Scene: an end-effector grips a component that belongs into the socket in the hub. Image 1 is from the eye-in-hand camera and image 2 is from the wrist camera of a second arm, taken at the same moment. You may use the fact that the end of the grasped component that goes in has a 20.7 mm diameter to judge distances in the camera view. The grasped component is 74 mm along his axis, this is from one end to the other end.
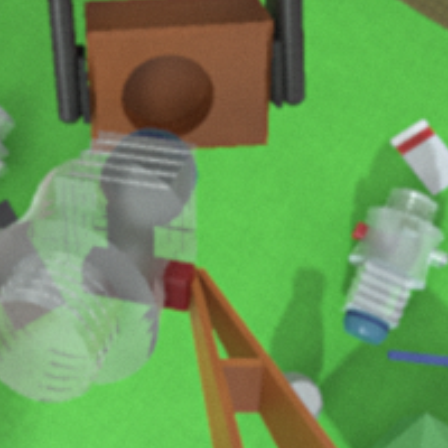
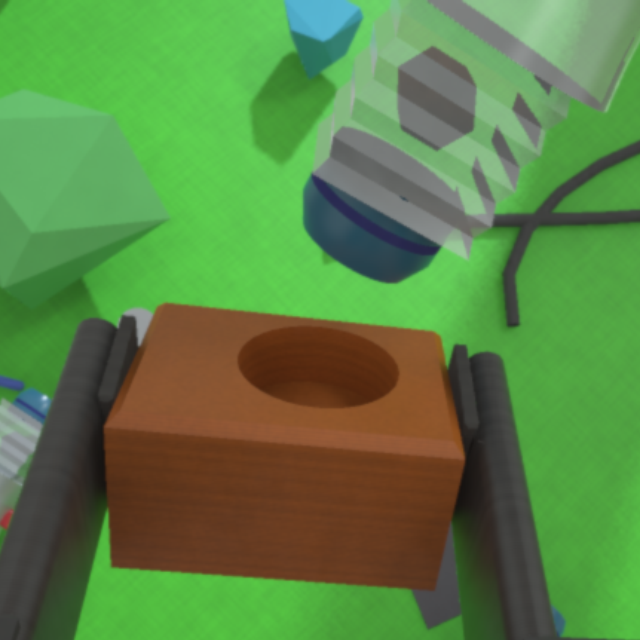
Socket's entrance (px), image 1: (167, 97)
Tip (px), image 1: (160, 161)
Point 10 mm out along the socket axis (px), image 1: (172, 115)
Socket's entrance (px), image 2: (319, 364)
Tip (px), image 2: (354, 247)
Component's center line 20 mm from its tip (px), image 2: (428, 124)
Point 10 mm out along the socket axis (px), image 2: (326, 300)
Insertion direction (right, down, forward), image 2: [-0.14, 0.84, 0.52]
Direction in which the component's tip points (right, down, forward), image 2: [-0.51, 0.73, 0.45]
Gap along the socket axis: 14.0 mm
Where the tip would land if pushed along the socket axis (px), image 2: (343, 333)
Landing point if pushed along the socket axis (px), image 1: (154, 134)
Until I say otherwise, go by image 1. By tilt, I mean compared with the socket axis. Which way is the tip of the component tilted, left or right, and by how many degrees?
Right, 22 degrees
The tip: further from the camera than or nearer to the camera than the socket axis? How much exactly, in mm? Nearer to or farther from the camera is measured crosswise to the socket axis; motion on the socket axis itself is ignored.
9.2 mm further
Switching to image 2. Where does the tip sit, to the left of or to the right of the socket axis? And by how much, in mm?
3.0 mm right
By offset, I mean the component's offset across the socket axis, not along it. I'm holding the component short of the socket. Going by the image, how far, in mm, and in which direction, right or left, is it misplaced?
3.0 mm, right
